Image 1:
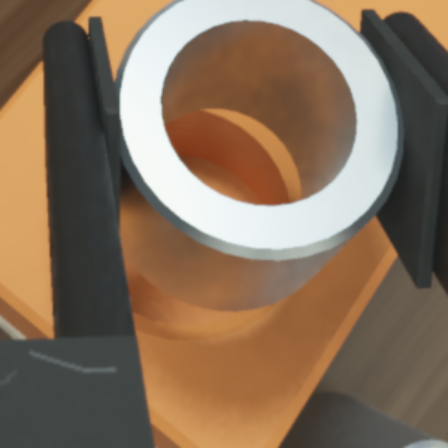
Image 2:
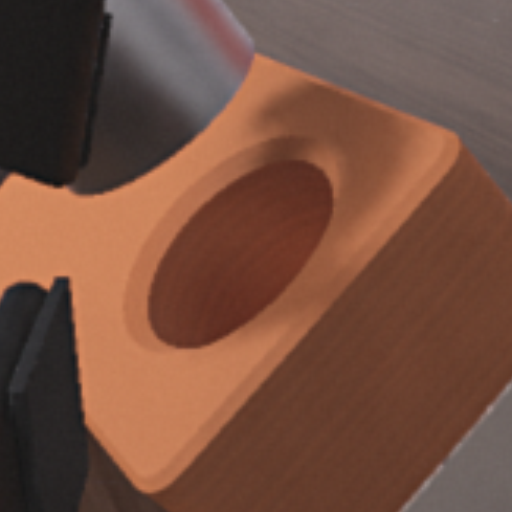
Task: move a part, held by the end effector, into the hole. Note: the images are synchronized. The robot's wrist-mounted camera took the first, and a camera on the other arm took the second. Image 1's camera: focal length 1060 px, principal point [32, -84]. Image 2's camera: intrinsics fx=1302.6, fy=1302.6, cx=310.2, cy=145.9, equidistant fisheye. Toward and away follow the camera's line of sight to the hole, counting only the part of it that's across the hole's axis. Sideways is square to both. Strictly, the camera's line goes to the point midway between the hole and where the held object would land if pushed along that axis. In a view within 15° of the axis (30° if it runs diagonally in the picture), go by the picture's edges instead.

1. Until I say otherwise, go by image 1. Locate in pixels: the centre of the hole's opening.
[180, 205]

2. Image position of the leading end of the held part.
[219, 185]

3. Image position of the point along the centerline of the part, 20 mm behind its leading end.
[252, 120]

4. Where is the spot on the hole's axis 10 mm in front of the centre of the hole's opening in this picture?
[181, 180]

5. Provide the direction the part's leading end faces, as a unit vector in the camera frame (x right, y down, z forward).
[0.01, 0.51, 0.86]

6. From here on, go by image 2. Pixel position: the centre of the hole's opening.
[226, 240]

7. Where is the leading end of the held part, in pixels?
[156, 110]

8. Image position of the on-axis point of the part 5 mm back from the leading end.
[128, 76]

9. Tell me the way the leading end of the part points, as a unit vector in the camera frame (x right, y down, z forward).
[0.55, 0.71, 0.45]

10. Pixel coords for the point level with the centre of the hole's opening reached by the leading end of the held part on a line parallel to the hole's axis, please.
[253, 209]

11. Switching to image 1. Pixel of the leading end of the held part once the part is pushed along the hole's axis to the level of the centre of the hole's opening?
[213, 229]

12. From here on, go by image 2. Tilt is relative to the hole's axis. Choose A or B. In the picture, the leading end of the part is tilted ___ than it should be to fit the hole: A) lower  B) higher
A

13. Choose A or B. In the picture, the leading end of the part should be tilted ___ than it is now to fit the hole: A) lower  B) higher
B

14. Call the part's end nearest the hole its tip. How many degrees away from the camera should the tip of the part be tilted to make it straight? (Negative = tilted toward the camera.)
3°

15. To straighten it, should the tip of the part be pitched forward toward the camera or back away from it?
The tip should be pitched back away from the camera.
